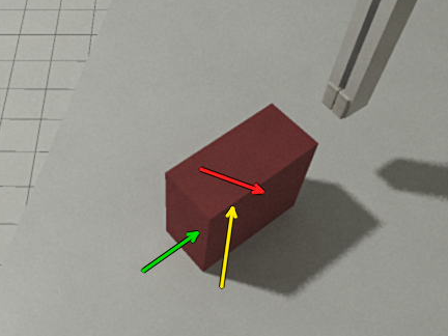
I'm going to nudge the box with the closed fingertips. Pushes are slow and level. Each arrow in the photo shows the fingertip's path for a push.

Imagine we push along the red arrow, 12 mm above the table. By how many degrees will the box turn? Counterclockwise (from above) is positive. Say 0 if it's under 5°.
-35

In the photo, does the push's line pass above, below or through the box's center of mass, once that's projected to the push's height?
Above it

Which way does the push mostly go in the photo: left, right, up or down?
right
